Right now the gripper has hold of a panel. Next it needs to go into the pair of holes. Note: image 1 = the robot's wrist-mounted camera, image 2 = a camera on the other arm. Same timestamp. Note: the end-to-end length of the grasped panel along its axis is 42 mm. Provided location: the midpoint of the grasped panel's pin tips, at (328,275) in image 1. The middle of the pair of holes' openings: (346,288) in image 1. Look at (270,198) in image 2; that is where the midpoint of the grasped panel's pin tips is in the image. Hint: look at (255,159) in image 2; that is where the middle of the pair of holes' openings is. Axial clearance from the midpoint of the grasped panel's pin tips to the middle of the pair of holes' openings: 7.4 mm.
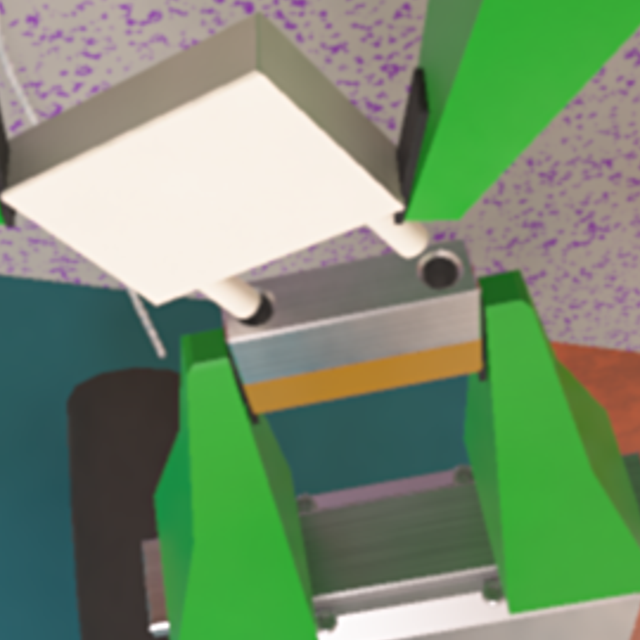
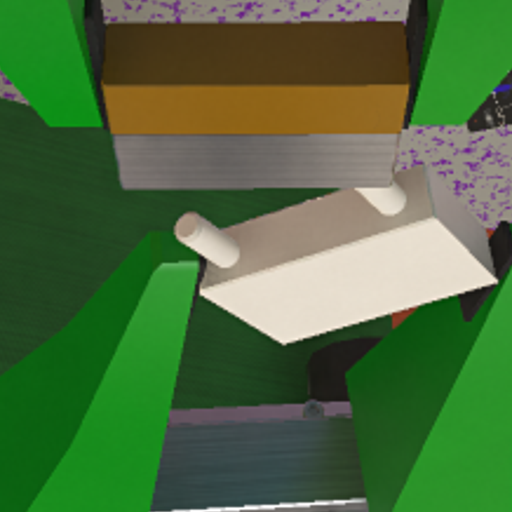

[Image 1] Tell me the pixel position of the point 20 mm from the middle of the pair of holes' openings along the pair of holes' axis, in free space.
(331,210)
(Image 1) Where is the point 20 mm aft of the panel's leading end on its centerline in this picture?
(240,203)
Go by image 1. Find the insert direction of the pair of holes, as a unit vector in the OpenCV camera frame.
[0.20, 0.53, 0.82]
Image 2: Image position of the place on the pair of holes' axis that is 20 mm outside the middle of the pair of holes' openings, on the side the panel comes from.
(256,229)
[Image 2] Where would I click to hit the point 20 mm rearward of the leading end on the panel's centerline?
(328,245)
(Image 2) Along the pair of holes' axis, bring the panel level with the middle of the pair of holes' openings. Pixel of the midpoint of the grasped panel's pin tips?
(271,170)
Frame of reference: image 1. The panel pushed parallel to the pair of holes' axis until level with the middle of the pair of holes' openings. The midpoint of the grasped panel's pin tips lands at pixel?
(334,302)
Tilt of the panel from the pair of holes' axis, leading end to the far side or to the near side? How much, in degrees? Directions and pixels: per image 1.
6° to the near side
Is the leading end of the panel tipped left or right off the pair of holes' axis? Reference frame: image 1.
right
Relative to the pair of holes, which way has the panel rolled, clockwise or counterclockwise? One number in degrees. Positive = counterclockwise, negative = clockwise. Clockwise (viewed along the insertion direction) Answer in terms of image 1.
-7
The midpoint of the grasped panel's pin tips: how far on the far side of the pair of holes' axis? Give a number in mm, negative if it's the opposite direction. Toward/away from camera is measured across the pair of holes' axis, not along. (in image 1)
-1.7
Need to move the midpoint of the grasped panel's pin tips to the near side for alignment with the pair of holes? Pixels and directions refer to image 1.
no
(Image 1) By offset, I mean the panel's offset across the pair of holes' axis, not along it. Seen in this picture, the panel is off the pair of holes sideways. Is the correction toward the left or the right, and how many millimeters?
Toward the right, 1.9 mm
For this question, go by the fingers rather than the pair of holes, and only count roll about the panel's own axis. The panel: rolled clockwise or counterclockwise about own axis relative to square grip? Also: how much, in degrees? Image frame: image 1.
1° clockwise
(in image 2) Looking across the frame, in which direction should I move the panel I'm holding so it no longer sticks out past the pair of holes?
To the left.
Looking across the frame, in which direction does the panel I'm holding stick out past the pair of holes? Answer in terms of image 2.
To the right.
